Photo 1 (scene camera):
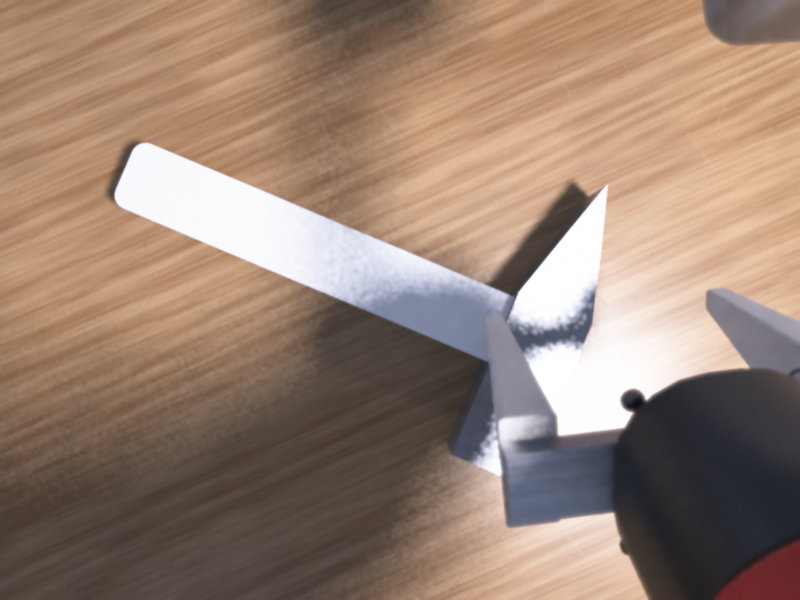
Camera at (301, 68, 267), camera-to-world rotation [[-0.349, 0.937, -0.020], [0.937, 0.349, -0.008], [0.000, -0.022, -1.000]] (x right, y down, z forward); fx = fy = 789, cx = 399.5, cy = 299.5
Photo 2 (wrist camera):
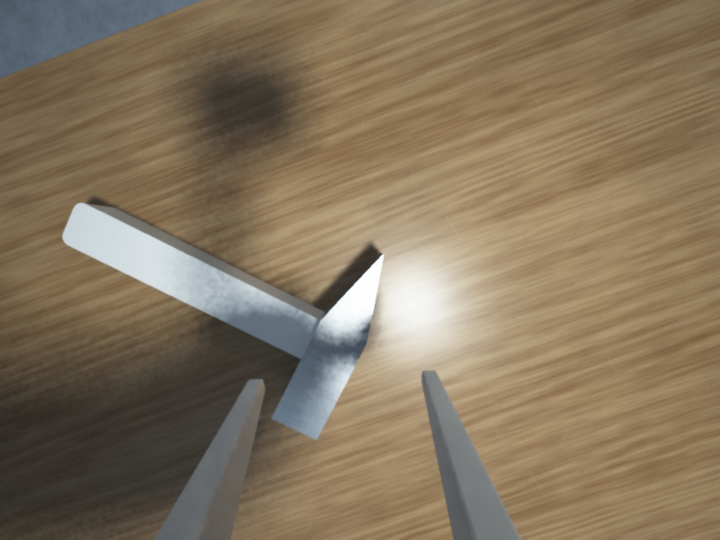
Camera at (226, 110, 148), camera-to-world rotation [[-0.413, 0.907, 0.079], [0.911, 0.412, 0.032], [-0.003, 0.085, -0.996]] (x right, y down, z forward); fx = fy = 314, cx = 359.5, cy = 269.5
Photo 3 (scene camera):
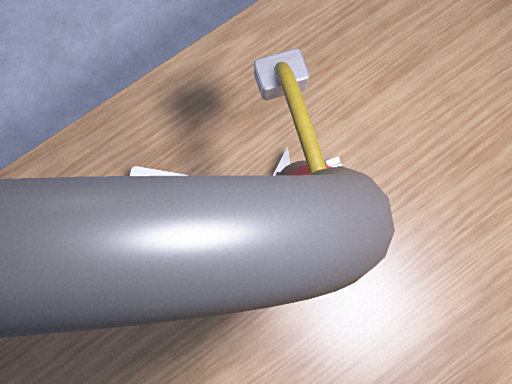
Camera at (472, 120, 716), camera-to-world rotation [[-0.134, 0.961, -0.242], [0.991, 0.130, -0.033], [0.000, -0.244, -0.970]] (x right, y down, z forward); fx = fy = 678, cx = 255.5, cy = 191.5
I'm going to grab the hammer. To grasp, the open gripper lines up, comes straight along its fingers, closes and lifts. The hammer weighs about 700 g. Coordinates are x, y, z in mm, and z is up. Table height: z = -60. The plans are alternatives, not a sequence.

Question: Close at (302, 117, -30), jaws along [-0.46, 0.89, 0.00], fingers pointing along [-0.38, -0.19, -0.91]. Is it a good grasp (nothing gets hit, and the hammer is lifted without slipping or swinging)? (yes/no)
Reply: no

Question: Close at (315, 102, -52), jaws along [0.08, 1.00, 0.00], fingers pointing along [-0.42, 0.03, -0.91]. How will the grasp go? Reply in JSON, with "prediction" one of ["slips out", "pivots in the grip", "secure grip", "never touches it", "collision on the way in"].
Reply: {"prediction": "collision on the way in"}
